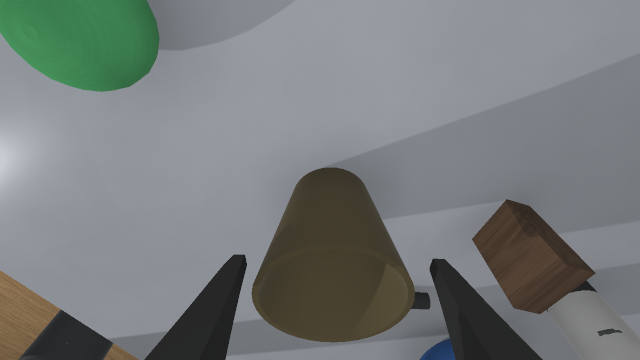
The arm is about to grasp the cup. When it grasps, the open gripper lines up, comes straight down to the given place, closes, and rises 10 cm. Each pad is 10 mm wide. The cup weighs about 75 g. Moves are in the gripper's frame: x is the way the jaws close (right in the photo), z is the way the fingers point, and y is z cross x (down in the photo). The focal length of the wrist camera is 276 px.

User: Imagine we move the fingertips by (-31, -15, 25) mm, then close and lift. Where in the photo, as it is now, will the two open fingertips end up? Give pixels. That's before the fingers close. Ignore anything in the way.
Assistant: (200, 207) and (371, 211)

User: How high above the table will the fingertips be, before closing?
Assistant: 52 mm

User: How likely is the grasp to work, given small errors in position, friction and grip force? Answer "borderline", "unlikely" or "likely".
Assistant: unlikely
